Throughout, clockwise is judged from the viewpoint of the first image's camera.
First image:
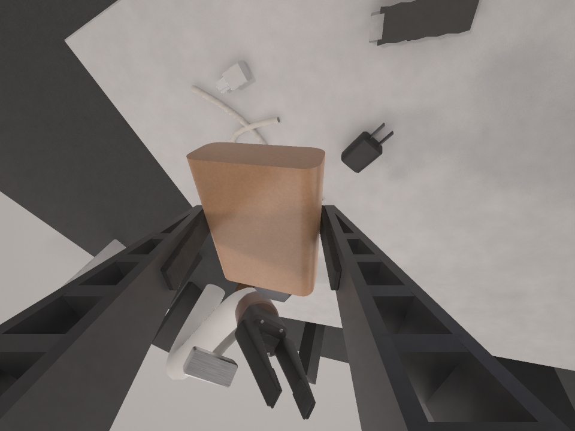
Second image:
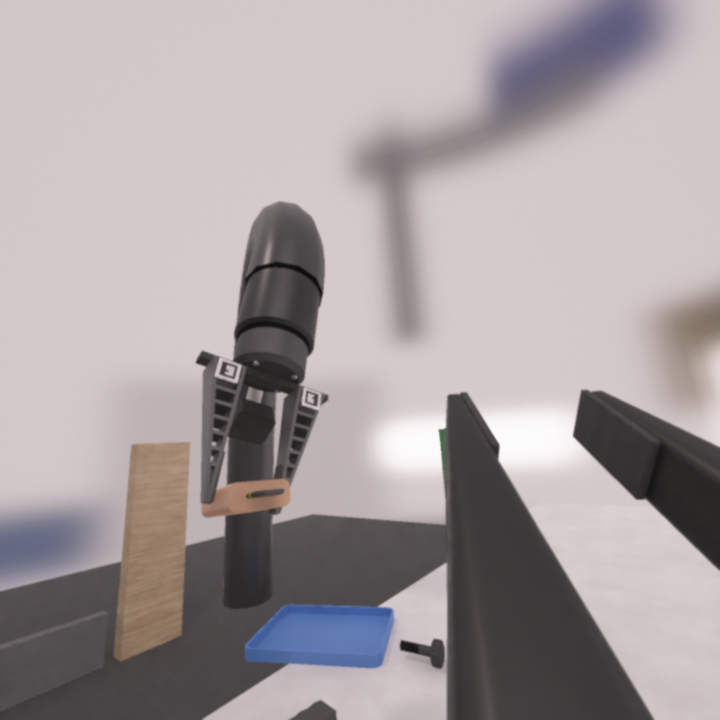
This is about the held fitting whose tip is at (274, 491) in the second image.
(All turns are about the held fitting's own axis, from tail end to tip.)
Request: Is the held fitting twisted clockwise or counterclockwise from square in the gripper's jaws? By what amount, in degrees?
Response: Clockwise, 15°
